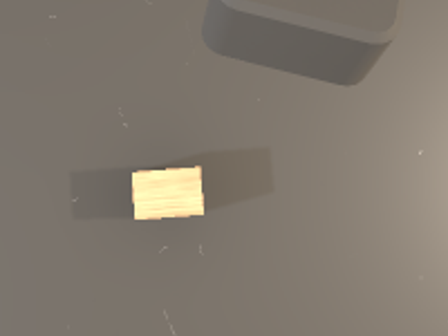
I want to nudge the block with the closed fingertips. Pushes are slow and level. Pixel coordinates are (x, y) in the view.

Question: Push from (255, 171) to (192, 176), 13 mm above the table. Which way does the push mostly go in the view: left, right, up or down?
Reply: left

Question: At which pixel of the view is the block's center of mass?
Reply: (167, 193)

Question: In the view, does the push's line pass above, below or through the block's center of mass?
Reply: Above it

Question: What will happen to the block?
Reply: It slides, and turns counterclockwise by about 15° (seen from above).
